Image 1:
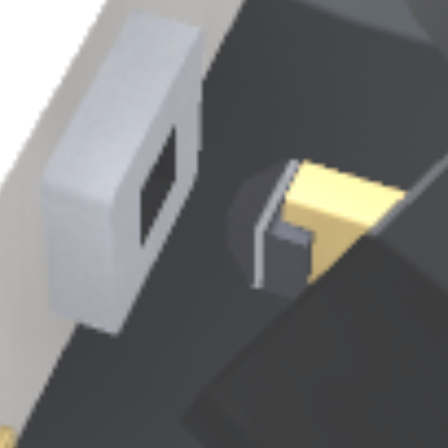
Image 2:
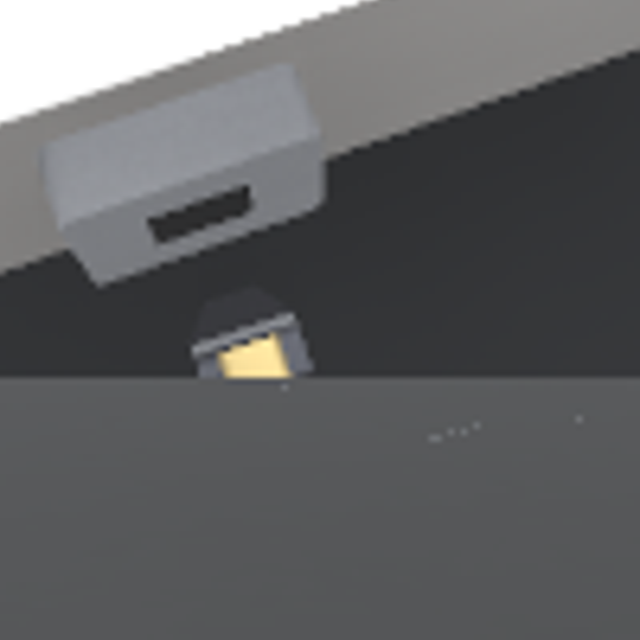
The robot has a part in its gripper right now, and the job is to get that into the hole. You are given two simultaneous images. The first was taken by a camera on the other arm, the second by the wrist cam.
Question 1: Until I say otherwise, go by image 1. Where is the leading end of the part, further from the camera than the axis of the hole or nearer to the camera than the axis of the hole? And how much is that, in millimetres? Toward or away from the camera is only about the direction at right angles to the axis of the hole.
0 mm

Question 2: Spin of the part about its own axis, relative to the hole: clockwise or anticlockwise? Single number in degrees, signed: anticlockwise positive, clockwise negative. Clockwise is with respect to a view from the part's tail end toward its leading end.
0
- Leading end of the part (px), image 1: (235, 211)
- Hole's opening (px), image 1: (157, 186)
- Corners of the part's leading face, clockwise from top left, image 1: (244, 180), (243, 209), (226, 243), (226, 214)
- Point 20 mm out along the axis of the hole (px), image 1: (353, 250)
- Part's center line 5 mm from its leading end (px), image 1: (283, 227)
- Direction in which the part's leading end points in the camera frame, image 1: [-0.90, -0.34, 0.28]
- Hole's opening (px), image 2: (201, 215)
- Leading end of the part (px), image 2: (232, 300)
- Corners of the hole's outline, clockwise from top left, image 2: (146, 219), (248, 183), (253, 211), (157, 245)
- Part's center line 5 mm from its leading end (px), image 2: (249, 354)
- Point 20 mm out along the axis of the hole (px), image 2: (278, 431)
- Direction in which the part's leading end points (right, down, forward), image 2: [-0.32, -0.90, 0.30]
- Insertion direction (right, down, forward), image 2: [-0.35, -0.90, 0.25]
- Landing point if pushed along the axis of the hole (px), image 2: (201, 215)
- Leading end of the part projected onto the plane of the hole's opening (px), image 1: (157, 186)
